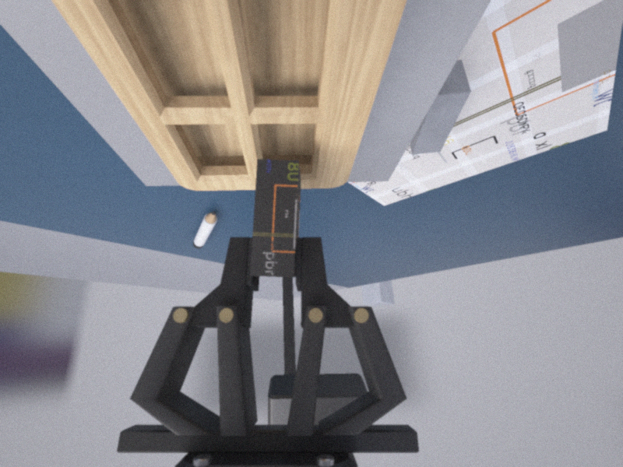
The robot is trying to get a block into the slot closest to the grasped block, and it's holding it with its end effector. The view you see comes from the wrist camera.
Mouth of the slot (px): (288, 156)
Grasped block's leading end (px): (281, 172)
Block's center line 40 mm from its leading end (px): (276, 272)
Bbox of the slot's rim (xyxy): [257, 127, 317, 178]
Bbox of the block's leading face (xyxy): [257, 158, 301, 182]
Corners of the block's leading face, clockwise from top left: (257, 158), (298, 160), (301, 182), (267, 181)
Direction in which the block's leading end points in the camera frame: [0.04, -0.99, 0.12]
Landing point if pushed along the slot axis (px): (281, 161)
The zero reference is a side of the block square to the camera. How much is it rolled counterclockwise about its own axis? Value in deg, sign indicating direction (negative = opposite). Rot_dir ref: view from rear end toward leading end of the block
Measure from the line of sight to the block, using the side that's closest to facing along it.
6
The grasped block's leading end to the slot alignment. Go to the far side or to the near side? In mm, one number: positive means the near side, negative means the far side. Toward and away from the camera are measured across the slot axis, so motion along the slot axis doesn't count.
3
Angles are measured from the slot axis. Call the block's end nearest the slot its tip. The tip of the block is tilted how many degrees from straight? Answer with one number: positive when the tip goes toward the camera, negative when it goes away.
+14°
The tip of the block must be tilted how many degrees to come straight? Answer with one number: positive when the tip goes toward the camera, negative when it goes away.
-14°
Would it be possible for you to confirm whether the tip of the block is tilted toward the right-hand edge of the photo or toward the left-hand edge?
It is tilted toward the right-hand edge.
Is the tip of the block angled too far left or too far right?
Too far right
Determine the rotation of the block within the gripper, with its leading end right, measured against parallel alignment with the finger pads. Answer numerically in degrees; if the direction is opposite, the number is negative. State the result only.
2
